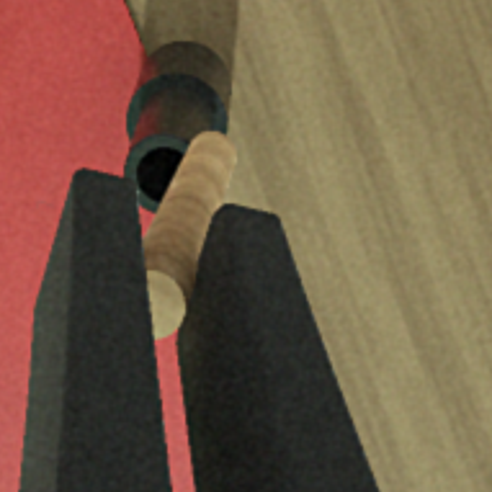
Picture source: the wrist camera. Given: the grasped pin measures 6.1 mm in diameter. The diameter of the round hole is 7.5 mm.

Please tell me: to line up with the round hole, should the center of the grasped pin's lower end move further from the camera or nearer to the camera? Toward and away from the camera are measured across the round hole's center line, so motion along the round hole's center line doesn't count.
further

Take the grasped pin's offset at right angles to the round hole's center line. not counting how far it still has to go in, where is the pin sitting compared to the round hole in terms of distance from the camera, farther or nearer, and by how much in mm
nearer, 4 mm

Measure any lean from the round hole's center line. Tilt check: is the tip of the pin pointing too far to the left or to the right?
right

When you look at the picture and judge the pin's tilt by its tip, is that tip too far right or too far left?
The tip is too far right.

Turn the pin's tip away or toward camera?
toward

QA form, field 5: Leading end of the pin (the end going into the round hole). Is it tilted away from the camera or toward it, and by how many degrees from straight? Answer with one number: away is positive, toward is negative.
3°

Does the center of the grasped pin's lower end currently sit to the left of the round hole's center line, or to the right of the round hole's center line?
right

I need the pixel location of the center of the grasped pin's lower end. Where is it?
[212, 155]

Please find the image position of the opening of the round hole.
[165, 175]

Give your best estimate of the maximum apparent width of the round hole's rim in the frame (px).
59 px

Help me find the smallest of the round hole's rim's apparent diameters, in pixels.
56 px

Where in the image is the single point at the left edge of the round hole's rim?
[136, 169]

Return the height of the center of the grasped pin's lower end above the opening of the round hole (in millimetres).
2 mm

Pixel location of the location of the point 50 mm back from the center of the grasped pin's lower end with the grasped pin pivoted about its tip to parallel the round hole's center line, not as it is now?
[195, 291]

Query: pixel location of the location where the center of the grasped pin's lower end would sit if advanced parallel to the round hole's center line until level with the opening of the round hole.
[213, 150]
